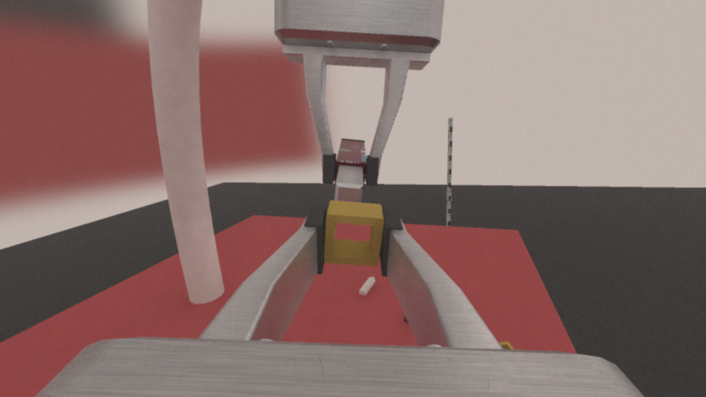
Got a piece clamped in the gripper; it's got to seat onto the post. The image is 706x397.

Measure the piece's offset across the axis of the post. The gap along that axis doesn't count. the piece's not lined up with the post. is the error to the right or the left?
to the right

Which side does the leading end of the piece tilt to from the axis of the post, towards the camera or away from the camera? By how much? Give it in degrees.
0.0°

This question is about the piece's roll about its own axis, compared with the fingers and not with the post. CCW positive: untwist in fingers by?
+3.0°
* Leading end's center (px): [353, 225]
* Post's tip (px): [348, 197]
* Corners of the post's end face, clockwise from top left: [338, 186], [359, 188], [357, 208], [337, 206]
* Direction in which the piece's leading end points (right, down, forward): [0.02, -0.39, 0.92]
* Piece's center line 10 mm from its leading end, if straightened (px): [353, 234]
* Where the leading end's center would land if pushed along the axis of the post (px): [354, 197]
